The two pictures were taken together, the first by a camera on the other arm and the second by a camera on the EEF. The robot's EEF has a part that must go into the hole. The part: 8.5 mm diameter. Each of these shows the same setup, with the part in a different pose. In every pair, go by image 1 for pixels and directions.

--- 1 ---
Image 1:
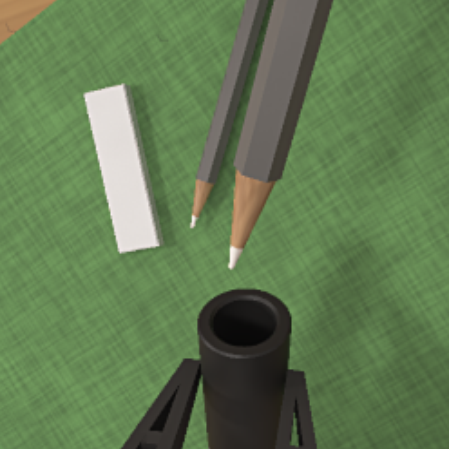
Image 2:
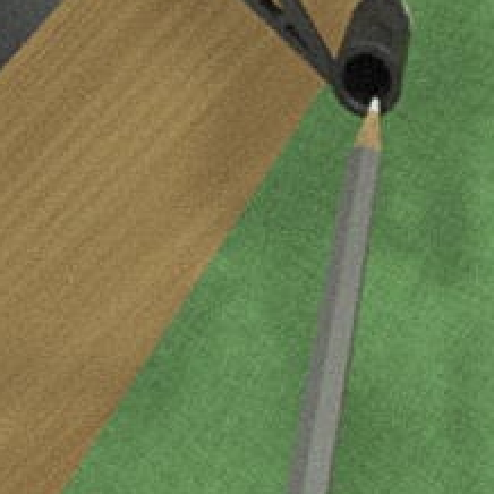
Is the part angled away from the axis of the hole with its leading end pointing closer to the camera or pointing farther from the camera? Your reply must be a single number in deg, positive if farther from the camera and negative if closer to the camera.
-12

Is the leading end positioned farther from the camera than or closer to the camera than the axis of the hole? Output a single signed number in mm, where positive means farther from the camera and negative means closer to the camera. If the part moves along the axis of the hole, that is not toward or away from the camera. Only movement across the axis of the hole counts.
+2
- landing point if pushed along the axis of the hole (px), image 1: [232, 311]
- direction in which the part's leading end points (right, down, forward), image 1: [-0.31, 0.85, 0.43]
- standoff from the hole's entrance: 12 mm

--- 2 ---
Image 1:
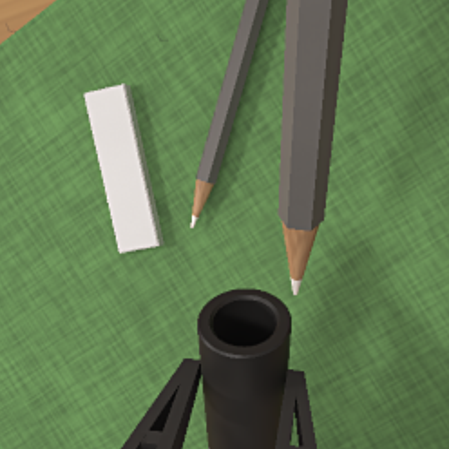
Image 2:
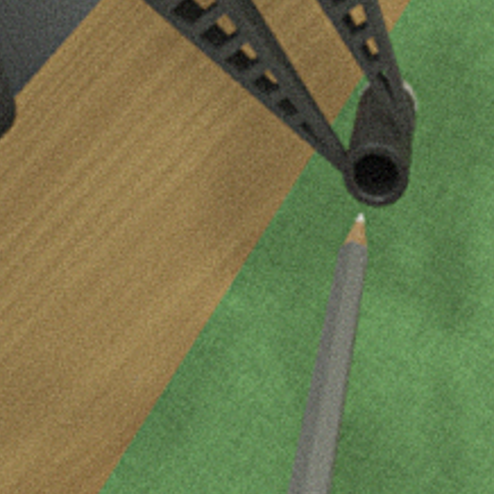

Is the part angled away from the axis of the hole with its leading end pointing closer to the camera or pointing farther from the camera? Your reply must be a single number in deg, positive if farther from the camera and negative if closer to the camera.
0

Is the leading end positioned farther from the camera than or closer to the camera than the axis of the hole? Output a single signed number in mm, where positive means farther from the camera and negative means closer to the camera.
+6
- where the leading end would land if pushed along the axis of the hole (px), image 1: [294, 301]
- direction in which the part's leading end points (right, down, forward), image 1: [-0.10, 0.76, 0.65]
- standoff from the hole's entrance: 2 mm

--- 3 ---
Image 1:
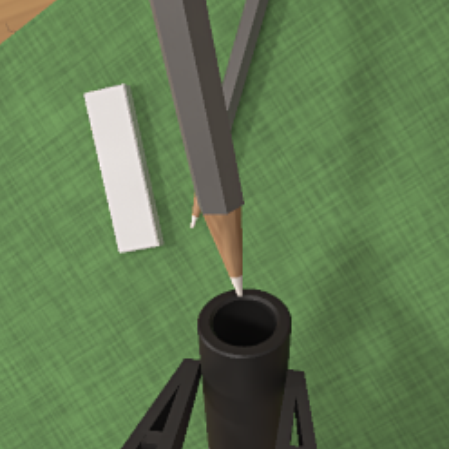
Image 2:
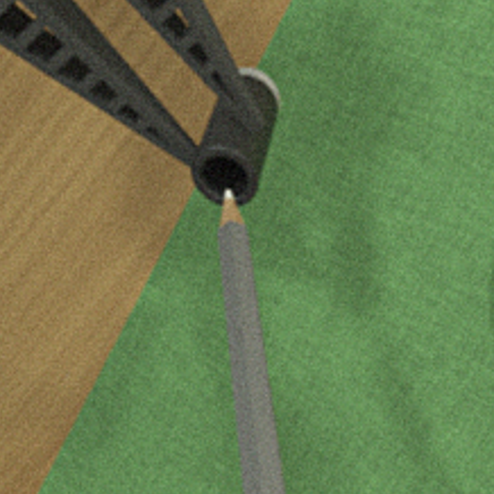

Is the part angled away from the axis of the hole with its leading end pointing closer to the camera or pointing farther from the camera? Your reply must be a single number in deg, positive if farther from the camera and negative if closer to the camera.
-10

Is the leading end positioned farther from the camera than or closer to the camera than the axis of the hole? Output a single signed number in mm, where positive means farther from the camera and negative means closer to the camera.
+2
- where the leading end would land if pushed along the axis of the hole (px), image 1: [240, 313]
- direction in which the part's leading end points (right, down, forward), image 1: [0.08, 0.85, 0.52]
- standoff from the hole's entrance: 5 mm

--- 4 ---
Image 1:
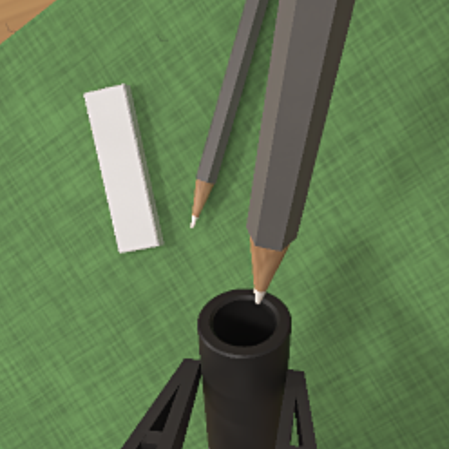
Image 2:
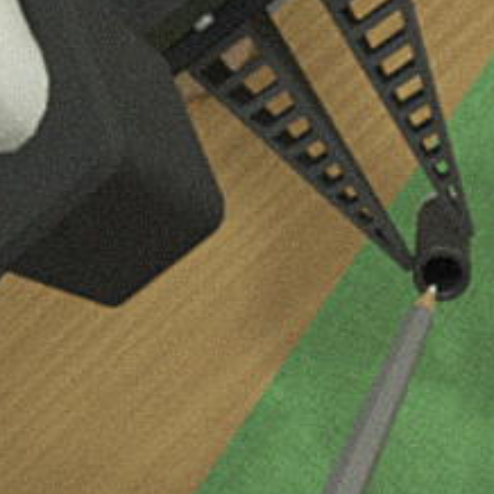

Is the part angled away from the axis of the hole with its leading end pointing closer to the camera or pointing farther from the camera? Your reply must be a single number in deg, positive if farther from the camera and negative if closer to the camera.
+8

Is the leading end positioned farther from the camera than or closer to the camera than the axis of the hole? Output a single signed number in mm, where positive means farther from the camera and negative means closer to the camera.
-1
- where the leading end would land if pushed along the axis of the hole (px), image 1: [257, 323]
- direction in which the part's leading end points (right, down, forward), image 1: [-0.22, 0.65, 0.73]
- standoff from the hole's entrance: 6 mm
